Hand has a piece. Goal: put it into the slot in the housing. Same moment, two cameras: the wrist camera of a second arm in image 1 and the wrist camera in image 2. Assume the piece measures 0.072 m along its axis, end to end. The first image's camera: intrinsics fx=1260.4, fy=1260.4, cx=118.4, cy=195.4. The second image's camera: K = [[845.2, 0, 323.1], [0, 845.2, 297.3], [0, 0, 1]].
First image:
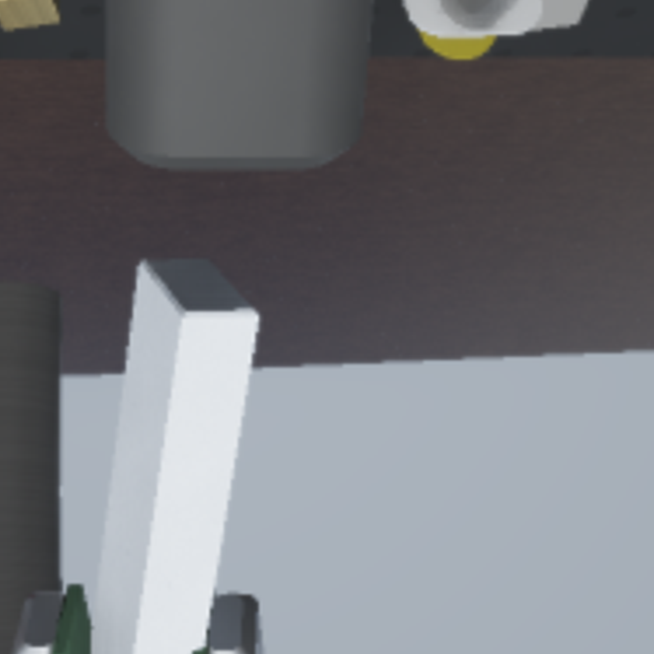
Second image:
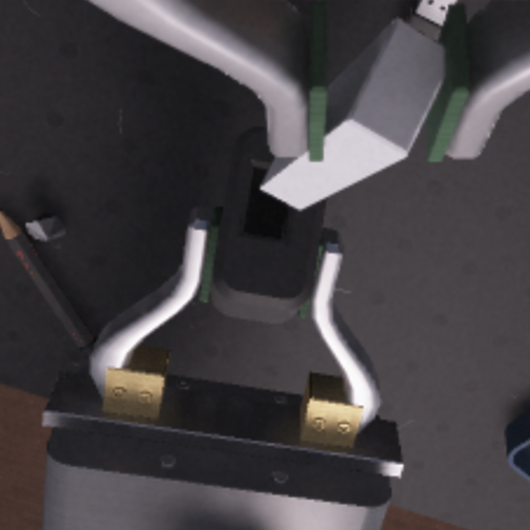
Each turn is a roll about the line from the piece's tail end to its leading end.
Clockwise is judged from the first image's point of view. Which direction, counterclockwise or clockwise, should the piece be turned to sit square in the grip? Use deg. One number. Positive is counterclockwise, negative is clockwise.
-26.6
